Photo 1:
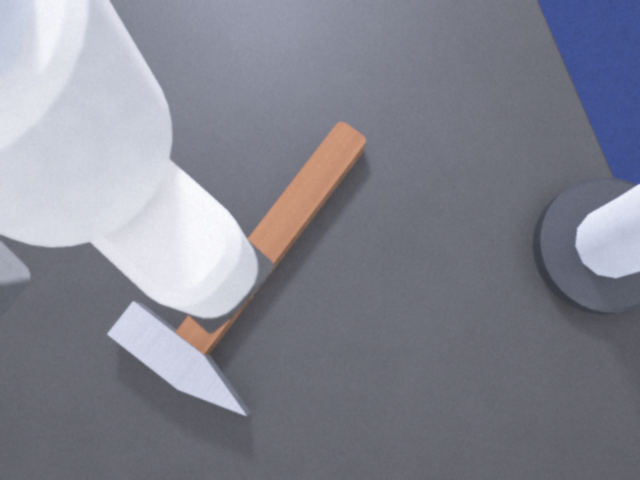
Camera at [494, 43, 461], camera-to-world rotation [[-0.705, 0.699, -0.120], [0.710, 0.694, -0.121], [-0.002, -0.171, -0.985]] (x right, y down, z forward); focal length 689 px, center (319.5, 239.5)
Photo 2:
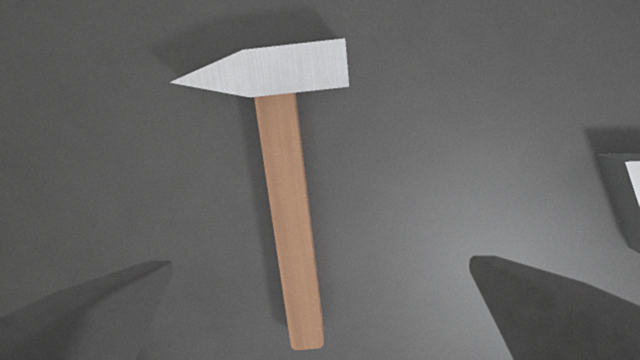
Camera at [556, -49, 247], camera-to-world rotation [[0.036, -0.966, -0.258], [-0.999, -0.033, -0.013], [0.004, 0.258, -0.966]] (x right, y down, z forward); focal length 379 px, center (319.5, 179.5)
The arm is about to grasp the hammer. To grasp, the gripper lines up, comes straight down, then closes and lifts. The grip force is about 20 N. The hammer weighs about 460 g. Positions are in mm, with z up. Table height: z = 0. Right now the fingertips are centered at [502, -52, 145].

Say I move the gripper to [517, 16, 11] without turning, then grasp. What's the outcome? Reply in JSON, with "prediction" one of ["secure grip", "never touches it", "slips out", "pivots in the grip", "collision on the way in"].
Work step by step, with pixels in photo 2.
Open fingertips: [141, 138] and [281, 136]
Their height above the table: 11 mm
Way in: a finger hits the hammer at [280, 140].
Answer: {"prediction": "collision on the way in"}

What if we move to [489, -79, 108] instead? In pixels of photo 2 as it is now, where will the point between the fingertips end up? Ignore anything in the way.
[385, 253]

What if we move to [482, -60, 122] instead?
[340, 285]

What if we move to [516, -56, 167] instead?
[341, 253]

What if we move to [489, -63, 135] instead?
[351, 286]

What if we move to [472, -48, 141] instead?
[304, 342]

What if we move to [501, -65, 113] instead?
[353, 229]

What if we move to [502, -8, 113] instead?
[204, 222]
